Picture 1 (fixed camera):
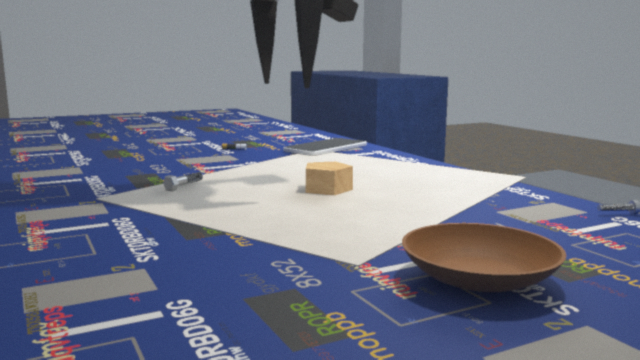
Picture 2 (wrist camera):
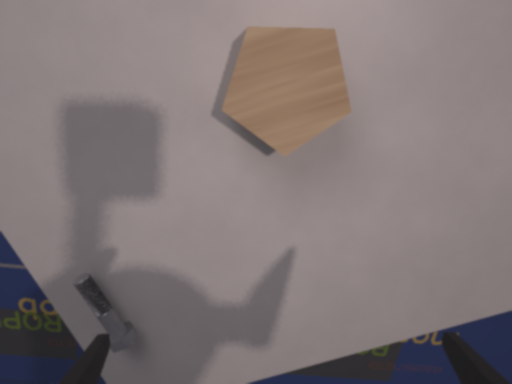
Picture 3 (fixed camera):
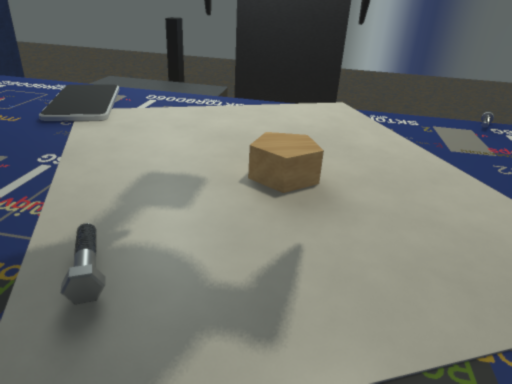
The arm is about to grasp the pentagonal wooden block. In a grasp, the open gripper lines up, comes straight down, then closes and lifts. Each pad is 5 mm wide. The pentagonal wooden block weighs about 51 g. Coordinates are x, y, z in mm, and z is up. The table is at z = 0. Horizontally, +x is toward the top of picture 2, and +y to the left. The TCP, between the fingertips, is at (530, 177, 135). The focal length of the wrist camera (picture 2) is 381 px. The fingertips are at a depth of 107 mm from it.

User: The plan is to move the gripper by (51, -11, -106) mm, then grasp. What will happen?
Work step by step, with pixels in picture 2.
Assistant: Open fingertips: (189, 95) and (381, 98)
Their height above the table: 28 mm
Way in: clear.
The fingers overlap it by 3 mm from their tips.
Width at the pads: 60 mm
Once gripped, the pads press on it about 20° from head-on.
Weight: about 51 g
Center of mass: (284, 85), 5 mm horizontally from the middle of where it's gripped
The pads can hold that.
Answer: It's held firmly, and lifts cleanly.
